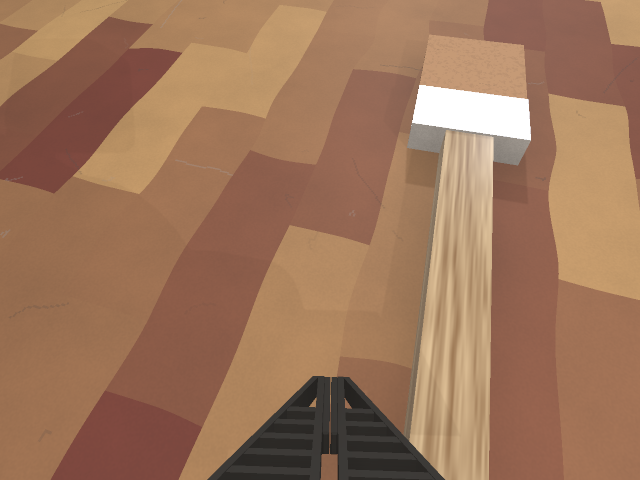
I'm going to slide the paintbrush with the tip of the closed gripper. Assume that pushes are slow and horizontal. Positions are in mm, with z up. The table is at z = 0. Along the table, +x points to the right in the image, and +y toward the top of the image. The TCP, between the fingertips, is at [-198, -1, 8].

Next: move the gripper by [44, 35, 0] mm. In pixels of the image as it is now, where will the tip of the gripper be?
[469, 268]

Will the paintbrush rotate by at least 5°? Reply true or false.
true
